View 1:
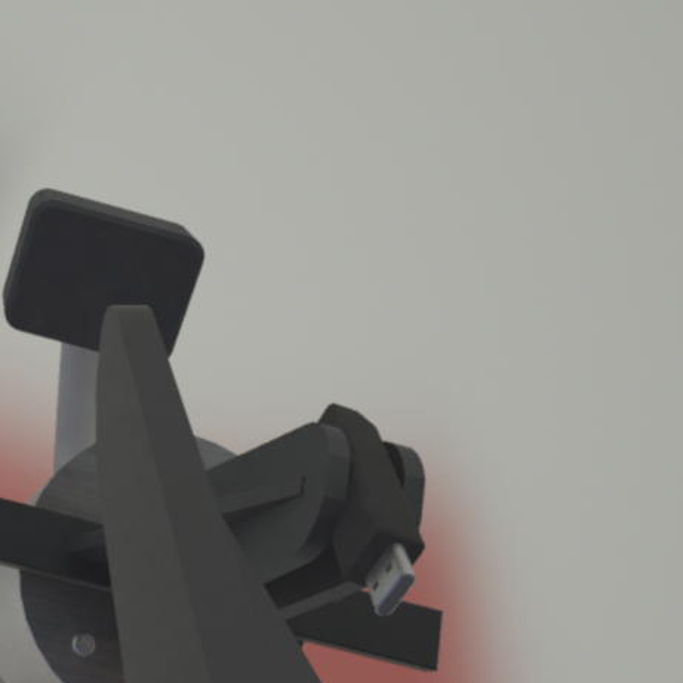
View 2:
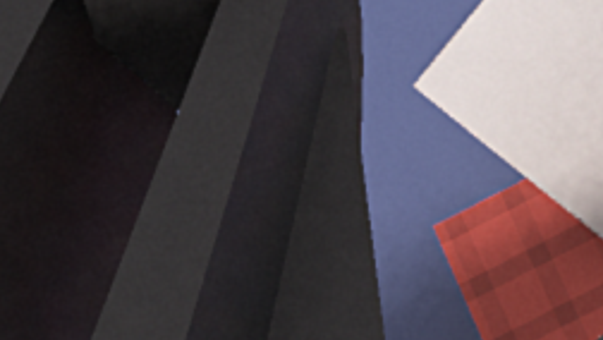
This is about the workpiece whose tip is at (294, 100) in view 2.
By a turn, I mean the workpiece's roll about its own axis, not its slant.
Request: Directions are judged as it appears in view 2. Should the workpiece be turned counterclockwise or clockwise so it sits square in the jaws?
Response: Clockwise

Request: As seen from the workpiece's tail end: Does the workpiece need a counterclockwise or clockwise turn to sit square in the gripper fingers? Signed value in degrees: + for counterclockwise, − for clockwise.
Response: -4.6

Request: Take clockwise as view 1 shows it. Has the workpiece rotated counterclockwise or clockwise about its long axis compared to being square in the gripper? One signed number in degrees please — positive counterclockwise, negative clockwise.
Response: -4.6

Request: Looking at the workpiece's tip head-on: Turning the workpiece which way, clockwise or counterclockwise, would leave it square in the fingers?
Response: Counterclockwise
